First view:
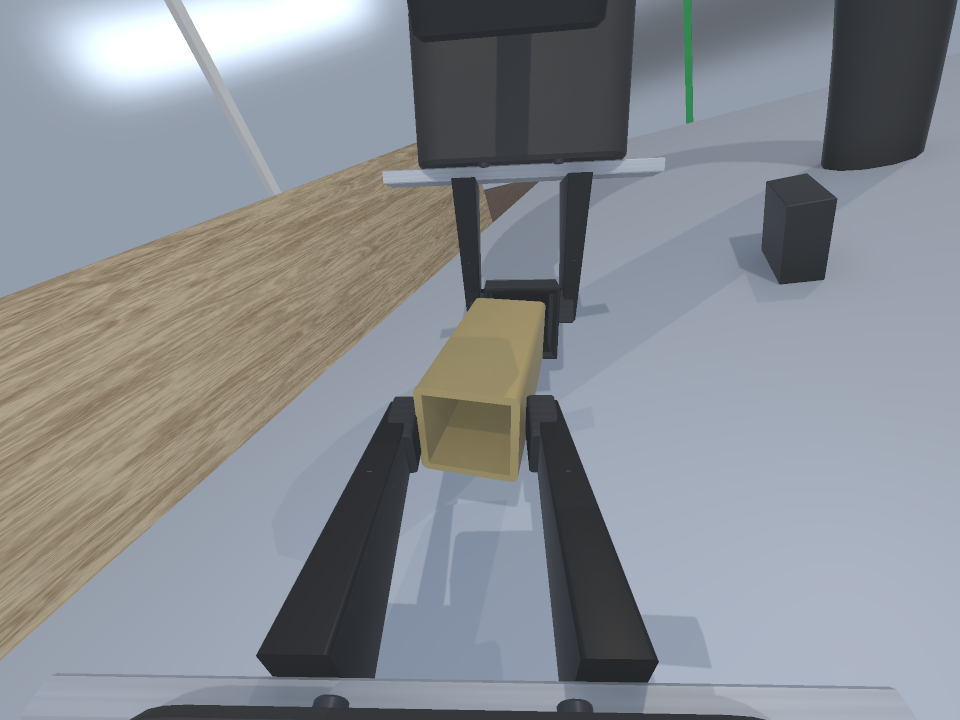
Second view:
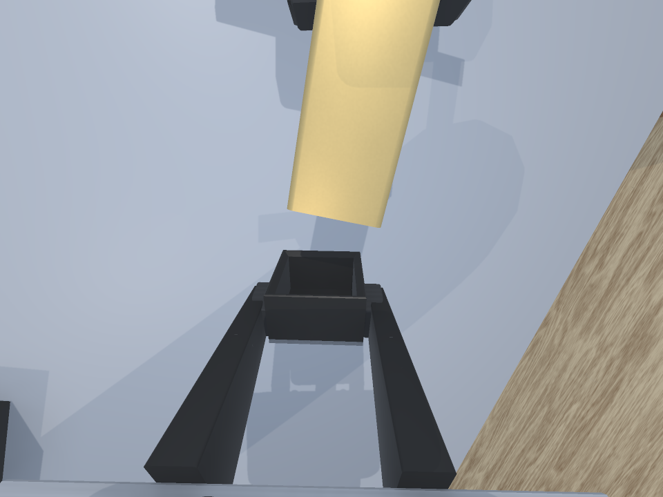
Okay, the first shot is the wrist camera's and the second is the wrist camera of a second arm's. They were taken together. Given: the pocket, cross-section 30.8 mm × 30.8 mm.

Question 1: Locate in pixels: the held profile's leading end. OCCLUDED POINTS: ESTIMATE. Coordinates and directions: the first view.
[509, 332]

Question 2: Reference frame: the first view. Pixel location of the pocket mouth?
[521, 324]

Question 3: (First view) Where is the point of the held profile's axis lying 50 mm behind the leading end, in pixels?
[483, 396]

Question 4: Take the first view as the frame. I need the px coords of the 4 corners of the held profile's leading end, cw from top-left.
[474, 297], [545, 301], [541, 365], [476, 359]

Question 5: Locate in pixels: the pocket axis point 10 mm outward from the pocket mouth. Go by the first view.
[522, 330]

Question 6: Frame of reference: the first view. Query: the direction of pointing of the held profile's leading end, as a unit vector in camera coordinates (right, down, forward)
[0.23, -0.48, 0.85]

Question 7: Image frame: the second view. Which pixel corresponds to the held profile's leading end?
[335, 209]

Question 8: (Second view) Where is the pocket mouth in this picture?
[318, 270]

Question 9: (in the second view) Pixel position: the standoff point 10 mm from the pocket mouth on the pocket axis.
[318, 248]

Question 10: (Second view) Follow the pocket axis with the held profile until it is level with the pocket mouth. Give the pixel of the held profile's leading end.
[334, 277]

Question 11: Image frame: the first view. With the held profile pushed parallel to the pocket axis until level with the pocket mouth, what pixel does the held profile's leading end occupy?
[508, 315]

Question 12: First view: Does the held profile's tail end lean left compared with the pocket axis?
yes

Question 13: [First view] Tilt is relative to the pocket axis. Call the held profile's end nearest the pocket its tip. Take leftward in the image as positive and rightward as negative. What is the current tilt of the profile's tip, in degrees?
-11°

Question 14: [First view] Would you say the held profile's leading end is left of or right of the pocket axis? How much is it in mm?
left, 6.2 mm

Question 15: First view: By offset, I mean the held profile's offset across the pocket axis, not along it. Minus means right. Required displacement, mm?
-6.2 mm

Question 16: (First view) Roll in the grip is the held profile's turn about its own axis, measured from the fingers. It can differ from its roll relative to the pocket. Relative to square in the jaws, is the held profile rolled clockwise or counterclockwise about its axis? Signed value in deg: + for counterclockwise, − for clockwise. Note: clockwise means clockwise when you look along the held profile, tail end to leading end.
0

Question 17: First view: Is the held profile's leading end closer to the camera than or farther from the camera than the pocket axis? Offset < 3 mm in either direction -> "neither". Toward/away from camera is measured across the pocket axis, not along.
closer

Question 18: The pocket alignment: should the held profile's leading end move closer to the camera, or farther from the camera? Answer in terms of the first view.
farther

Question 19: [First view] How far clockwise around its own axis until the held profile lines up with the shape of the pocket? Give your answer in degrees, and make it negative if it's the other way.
-1

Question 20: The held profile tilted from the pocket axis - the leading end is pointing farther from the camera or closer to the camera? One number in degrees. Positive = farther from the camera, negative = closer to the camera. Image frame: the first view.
-6

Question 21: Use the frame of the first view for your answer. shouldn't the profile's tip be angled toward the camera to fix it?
no

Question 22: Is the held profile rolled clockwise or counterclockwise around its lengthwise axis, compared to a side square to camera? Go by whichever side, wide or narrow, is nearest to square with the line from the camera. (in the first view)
counterclockwise

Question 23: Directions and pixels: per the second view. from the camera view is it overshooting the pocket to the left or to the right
to the right

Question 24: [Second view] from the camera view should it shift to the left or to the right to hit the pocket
to the left
